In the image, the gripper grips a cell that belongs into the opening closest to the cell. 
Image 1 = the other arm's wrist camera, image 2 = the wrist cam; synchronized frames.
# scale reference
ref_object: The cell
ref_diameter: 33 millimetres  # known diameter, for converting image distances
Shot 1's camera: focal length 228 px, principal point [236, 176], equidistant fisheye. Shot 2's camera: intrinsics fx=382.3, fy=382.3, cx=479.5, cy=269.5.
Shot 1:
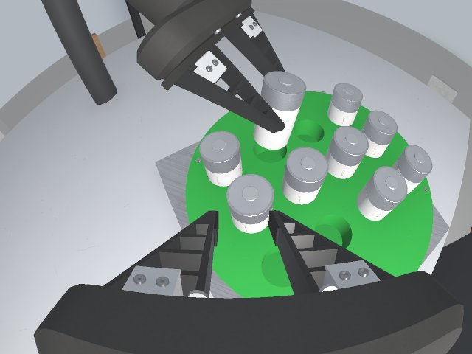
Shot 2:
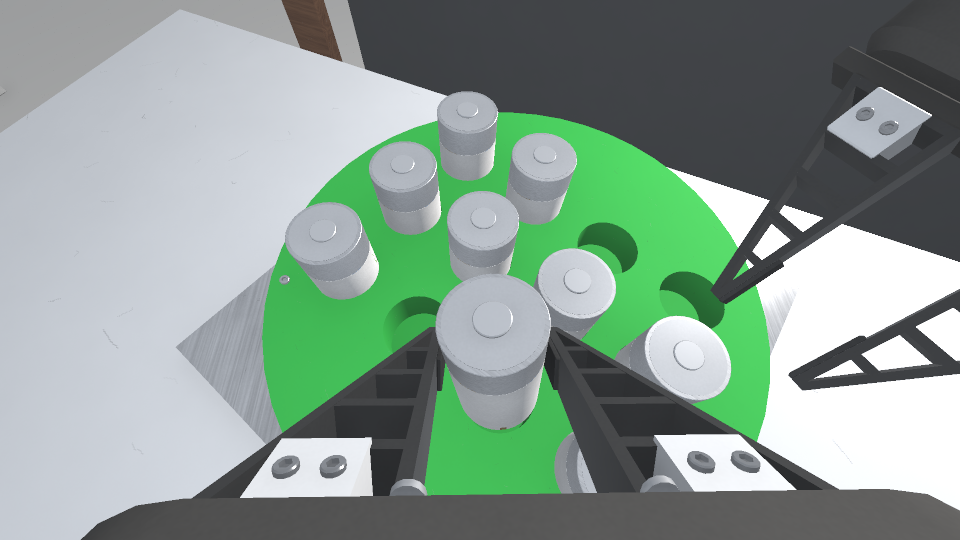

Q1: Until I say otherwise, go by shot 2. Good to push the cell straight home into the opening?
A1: No. Swing the cell's back end 5.4 degrees right and 7.3 degrees down in the image, pivoting on its bottom. Shift the cell 1.6 mm right and 0.6 mm up in the image. Then slide it straight in.
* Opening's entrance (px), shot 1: [270, 149]
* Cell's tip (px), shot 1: [270, 136]
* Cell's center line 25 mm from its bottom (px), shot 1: [276, 116]
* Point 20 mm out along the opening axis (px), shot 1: [271, 135]
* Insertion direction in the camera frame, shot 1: [0.08, 0.53, 0.85]
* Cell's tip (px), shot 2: [497, 388]
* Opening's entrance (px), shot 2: [498, 393]
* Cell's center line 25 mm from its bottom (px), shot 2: [496, 366]
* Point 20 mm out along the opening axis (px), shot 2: [502, 385]
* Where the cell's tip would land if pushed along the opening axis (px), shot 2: [495, 395]
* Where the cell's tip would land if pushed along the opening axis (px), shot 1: [270, 147]
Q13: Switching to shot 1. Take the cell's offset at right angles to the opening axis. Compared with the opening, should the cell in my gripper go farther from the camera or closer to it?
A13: It should go closer to the camera.
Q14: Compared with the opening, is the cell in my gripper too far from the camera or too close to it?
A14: It's too far from the camera.
